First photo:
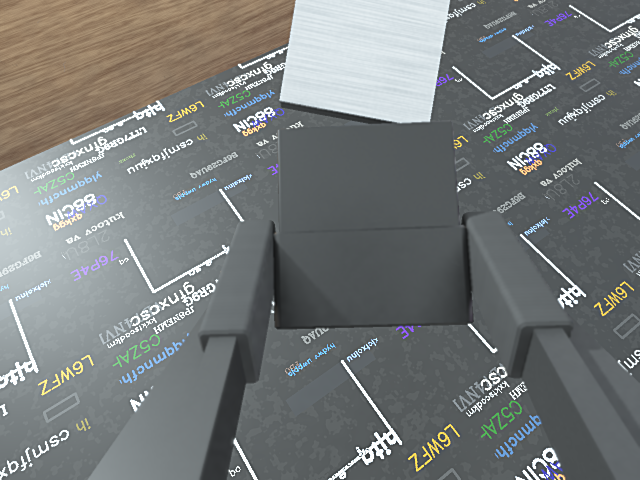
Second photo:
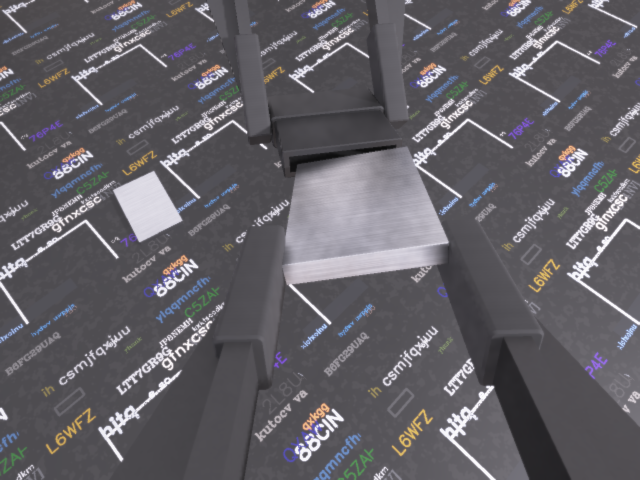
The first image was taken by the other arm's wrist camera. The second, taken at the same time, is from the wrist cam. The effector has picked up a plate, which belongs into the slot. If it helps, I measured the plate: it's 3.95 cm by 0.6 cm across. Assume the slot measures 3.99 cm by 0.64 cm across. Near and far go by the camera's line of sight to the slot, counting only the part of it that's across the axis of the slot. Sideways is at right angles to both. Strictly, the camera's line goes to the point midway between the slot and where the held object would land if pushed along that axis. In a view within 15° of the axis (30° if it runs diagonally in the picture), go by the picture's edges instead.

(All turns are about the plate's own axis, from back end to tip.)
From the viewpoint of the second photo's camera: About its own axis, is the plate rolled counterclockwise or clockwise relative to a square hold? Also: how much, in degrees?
Counterclockwise, 7.6 degrees
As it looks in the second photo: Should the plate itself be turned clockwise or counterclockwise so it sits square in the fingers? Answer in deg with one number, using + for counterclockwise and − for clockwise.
-7.6
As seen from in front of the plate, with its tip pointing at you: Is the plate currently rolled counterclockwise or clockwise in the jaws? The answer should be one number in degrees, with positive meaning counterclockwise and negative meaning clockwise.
-7.6
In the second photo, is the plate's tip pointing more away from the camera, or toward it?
Away
